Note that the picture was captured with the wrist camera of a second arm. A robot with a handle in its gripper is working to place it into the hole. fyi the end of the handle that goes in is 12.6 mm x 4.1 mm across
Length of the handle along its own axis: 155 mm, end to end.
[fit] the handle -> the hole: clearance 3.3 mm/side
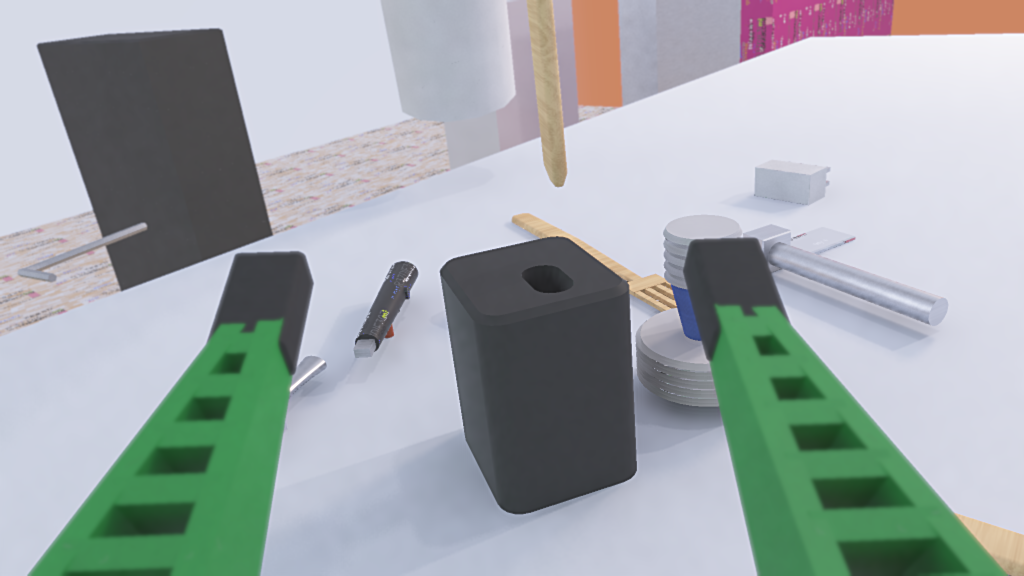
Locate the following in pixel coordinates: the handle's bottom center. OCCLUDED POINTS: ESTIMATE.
(556, 182)
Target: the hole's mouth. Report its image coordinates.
(547, 278)
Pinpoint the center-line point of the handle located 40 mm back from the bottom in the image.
(541, 27)
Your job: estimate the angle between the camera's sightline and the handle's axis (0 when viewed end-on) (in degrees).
68°
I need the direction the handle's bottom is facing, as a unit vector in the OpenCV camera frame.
[0.12, 0.87, 0.48]
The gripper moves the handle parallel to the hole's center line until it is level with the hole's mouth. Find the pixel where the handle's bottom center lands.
(562, 258)
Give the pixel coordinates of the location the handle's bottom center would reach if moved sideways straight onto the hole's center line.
(539, 198)
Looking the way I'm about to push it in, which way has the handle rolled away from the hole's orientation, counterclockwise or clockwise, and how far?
Clockwise, 7°.
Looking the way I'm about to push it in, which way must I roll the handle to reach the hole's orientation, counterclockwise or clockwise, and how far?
Counterclockwise, 7°.
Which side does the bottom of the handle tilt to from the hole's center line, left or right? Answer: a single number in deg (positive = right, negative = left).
1
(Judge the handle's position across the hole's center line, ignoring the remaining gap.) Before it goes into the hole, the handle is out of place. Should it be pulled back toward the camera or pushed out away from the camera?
Pulled back
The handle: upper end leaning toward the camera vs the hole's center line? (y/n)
yes
